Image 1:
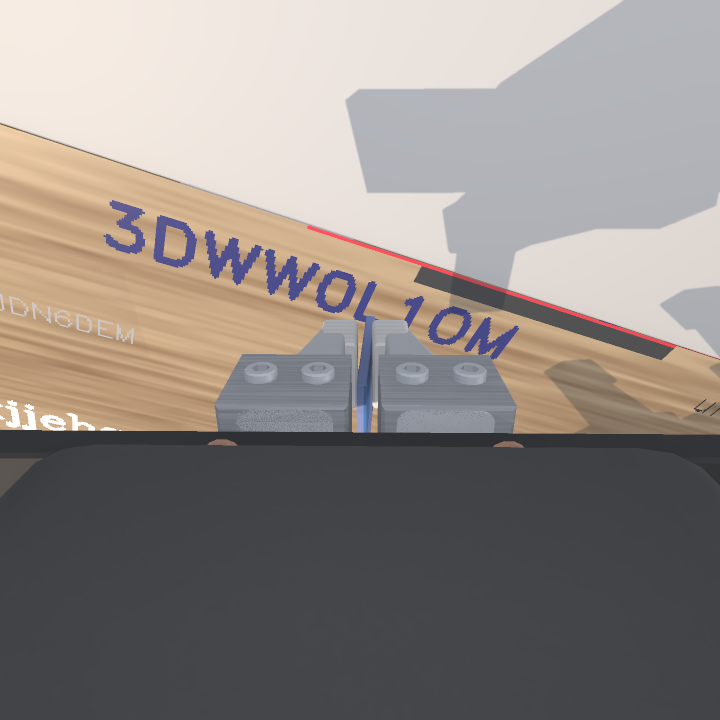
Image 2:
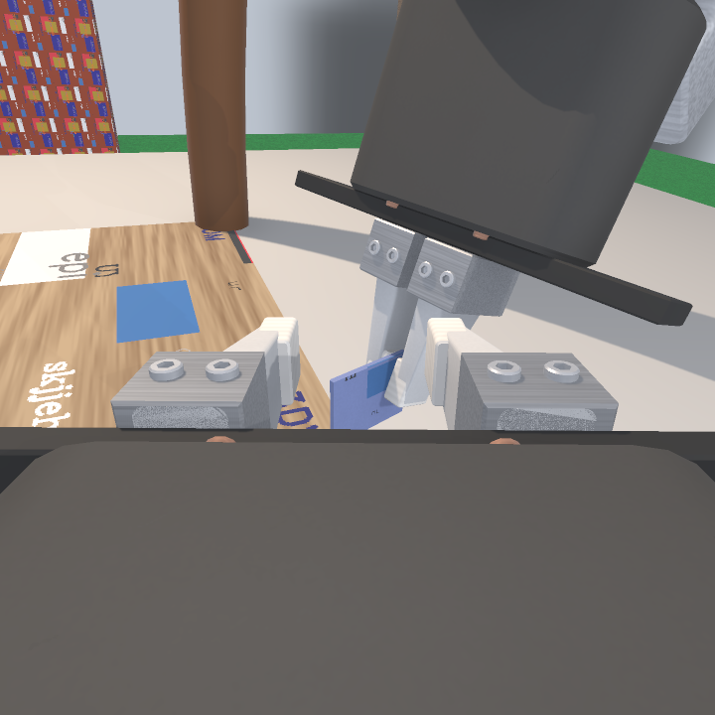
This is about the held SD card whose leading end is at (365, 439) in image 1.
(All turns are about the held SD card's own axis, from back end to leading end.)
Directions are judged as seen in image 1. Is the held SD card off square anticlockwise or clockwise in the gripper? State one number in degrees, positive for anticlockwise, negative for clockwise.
-5
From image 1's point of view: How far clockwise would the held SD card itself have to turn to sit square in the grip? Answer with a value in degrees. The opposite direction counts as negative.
-5
